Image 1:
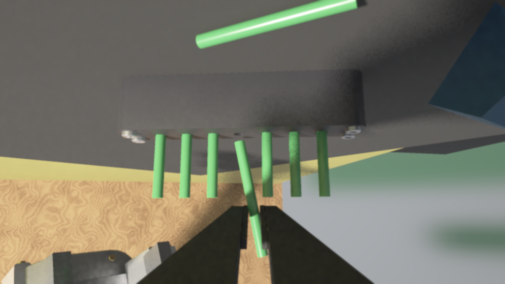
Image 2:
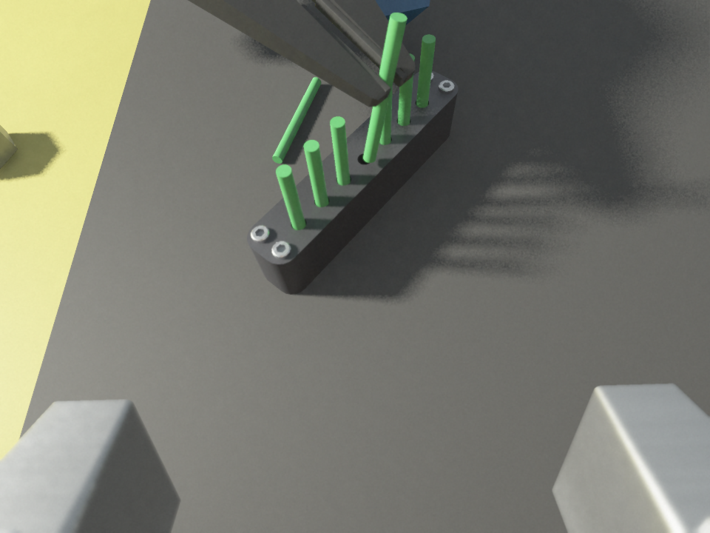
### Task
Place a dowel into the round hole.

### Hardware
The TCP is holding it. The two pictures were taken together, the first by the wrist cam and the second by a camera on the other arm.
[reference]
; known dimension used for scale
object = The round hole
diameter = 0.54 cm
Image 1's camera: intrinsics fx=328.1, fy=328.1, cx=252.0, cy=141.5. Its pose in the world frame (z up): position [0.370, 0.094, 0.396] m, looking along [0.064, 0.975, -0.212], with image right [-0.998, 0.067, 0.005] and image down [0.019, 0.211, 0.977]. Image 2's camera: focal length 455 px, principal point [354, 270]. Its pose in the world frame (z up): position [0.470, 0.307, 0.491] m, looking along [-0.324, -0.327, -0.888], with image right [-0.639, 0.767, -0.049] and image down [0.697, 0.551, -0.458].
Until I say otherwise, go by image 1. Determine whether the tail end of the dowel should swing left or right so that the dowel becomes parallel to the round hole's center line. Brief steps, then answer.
Tip at [239, 141]
30 mm back along its center line: [253, 208]
If it were straight, that would be at [239, 210]
The difference has a component of 14.1 px right
At about 2.33 px/mm, that's 14.1 / 2.33 = 6.1 mm
Its tail end leans asin(6.1 / 30) = 12° that way, so its tip points left
So: Left
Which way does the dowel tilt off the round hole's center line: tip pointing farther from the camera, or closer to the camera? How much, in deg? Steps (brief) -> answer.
If it were straight, the dowel would be seen about 78° from end-on
It's seen about 81° from end-on
Its tail end leans 81 - 78 = 3° farther from the camera, so its tip points closer to the camera
So: Closer, 3°
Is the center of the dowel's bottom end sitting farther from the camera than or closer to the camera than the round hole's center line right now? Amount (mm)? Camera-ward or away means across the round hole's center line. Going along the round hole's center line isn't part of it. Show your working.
Image 1: tip at [239, 141], round hole at [240, 134]
Image 2: tip at [369, 158], round hole at [364, 159]
Let g be the gap along the axis, d the offset away from image 1's camera, and s the offset to the right in image 1
s ≈ -0.2 mm
In image 1 it looks 3.3 mm out along the axis: 0.97 g + 0.23 d = 3.3
In image 2 it looks 0.1 mm out along the axis: 0.66 g - 0.55 d + 0.51 s = 0.1
Solving: g = 2.7 mm, d = 2.9 mm
So: Farther, 2.9 mm
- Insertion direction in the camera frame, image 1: [0.00, -0.98, 0.21]
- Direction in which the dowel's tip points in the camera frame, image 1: [-0.21, -0.97, 0.16]
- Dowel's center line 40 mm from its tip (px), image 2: [391, 52]
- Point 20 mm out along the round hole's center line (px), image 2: [362, 117]
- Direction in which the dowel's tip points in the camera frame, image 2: [-0.13, 0.55, 0.83]
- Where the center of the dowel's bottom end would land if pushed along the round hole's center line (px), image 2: [369, 163]
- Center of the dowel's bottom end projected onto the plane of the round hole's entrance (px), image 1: [239, 135]
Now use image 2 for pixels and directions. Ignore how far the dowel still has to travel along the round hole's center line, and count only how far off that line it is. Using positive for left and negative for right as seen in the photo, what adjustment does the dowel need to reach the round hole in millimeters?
+1.7 mm
